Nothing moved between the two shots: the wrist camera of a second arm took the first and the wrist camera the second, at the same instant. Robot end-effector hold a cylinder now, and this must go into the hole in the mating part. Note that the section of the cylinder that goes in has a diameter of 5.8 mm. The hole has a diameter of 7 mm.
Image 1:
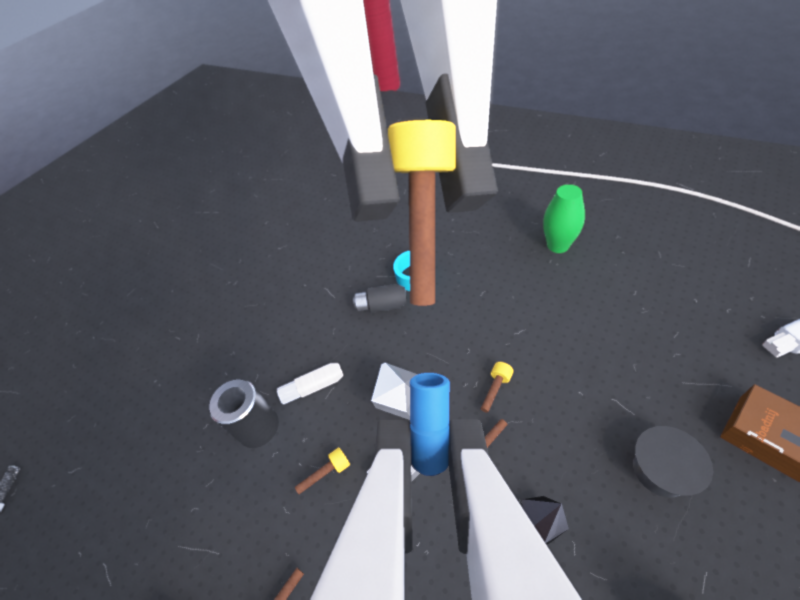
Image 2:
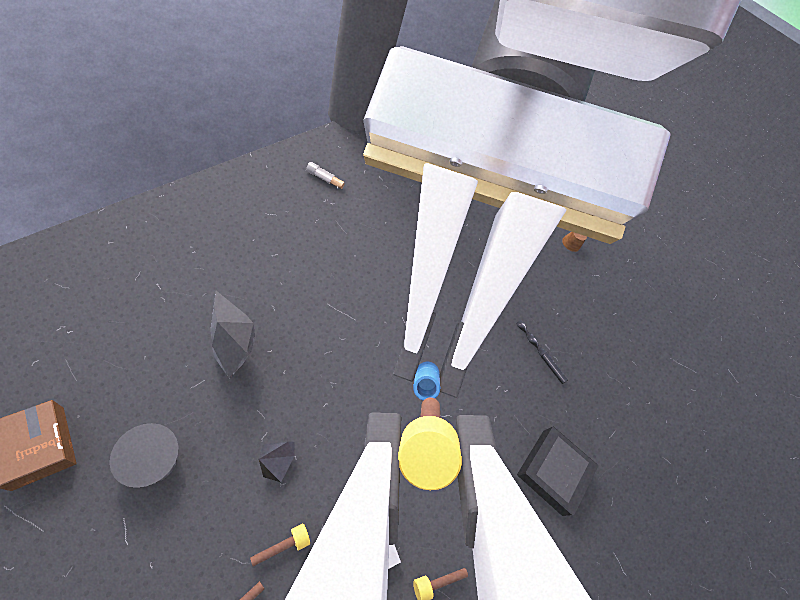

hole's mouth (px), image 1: [429, 380]
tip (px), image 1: [422, 302]
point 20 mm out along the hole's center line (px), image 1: [429, 300]
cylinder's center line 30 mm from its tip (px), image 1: [421, 167]
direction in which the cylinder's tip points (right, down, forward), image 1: [0.02, 0.97, 0.23]
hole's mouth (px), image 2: [426, 388]
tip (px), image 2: [430, 406]
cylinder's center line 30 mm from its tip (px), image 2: [429, 445]
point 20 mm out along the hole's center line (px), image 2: [425, 405]
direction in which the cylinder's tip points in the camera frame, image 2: [0.09, -0.06, 0.99]
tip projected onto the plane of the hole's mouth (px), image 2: [431, 389]
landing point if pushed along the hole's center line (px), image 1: [422, 380]

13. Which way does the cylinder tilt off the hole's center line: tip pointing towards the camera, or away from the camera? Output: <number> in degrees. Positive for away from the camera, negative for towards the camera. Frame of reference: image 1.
0.0

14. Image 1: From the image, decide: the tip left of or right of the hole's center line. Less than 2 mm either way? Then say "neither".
neither

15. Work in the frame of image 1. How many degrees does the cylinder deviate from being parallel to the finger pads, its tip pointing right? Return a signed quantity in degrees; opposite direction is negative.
-3.0

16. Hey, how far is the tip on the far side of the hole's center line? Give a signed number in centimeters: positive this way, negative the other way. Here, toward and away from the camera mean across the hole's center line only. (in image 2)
0.04
